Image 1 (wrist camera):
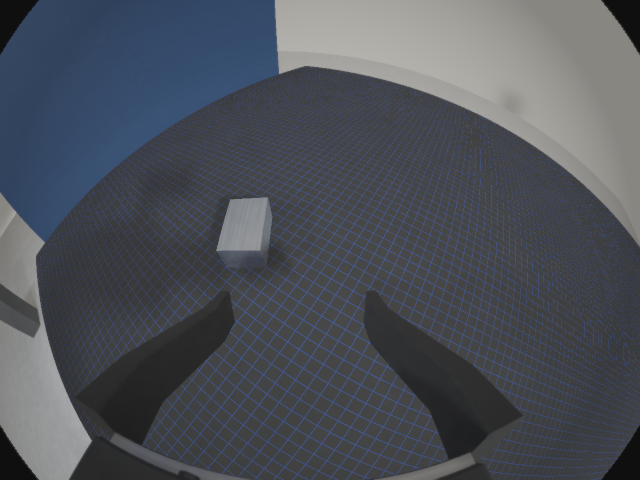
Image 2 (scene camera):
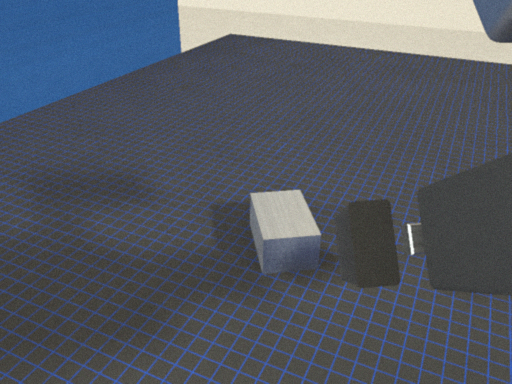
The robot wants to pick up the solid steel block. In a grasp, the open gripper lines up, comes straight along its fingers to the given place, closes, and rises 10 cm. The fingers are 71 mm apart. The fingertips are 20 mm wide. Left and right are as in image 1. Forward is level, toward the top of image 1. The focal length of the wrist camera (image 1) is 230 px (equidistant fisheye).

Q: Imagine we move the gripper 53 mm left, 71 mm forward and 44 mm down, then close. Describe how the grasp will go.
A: It's held firmly, and lifts cleanly.

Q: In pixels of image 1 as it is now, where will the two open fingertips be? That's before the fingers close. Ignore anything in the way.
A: (208, 243) and (284, 242)

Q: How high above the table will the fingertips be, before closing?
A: 15 mm

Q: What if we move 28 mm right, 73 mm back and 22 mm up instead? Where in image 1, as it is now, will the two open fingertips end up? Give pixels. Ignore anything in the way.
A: (267, 465) and (446, 445)

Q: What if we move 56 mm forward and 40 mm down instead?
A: (260, 257) and (349, 256)

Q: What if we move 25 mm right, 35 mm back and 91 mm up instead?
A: (141, 340) and (581, 301)

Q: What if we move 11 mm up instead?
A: (224, 299) and (369, 300)

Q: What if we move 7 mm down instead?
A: (236, 311) and (362, 311)

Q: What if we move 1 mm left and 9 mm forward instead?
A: (232, 291) and (360, 291)

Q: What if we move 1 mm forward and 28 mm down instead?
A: (246, 318) and (356, 319)
